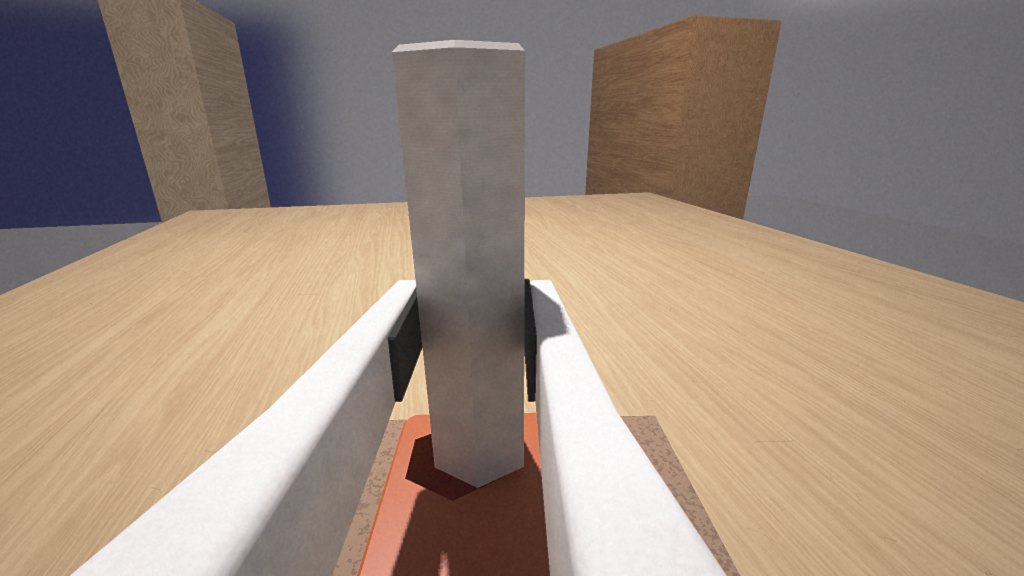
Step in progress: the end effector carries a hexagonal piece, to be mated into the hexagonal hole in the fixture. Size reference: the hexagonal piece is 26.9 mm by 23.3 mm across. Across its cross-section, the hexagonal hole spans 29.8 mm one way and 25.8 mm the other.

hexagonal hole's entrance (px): (457, 457)
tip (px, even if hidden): (481, 451)
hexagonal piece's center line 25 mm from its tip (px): (477, 375)
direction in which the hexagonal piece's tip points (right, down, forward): [0.01, 0.92, 0.40]
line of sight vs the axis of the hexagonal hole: 48°
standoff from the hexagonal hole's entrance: 0.6 mm
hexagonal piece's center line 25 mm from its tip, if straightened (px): (478, 373)
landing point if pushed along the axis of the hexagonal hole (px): (481, 453)
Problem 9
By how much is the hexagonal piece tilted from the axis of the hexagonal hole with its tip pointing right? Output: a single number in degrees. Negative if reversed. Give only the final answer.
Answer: 1
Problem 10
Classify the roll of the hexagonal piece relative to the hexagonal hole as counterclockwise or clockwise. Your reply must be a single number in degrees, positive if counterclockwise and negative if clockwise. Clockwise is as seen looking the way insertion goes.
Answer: -1
